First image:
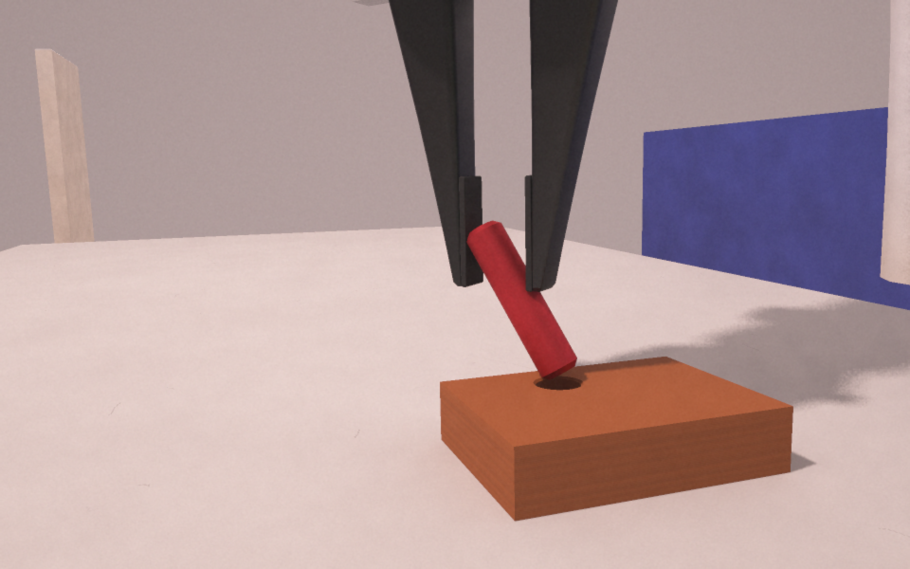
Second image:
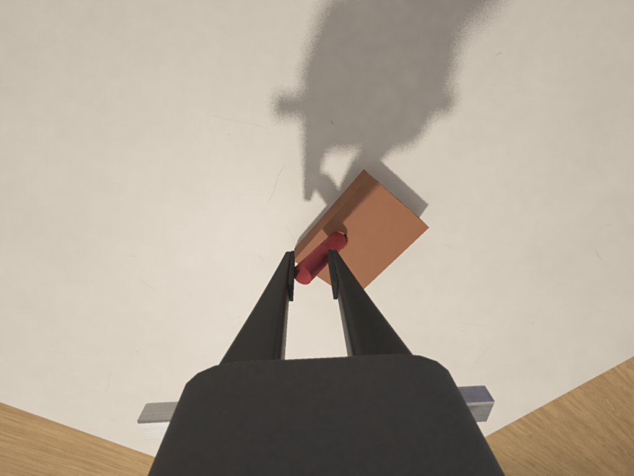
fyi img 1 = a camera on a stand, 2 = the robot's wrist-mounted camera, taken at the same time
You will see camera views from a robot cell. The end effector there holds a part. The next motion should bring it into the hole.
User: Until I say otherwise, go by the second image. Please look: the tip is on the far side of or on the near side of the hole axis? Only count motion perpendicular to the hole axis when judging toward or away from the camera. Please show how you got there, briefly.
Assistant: The second image: tip at [339, 238], hole at [338, 240]
The first image: tip at [562, 372], hole at [558, 382]
Let g be the gap along the axis, d the offset away from the second image's camera, and s the offset to the right in the second image
s ≈ 0.8 mm
In the second image it looks -1.0 mm out along the axis: 0.46 g + 0.89 d = -1.0
In the first image it looks 2.9 mm out along the axis: 0.96 g - 0.27 d - 0.05 s = 2.9
Solving: g = 2.4 mm, d = -2.4 mm
So: near side
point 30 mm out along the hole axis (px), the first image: [558, 282]
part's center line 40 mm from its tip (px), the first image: [497, 256]
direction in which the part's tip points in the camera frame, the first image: [0.48, 0.87, -0.13]
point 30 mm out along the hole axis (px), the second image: [344, 263]
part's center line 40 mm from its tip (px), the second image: [309, 267]
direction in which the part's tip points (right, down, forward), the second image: [0.48, -0.41, 0.77]
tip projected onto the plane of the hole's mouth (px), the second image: [338, 237]
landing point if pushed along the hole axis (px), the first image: [562, 380]
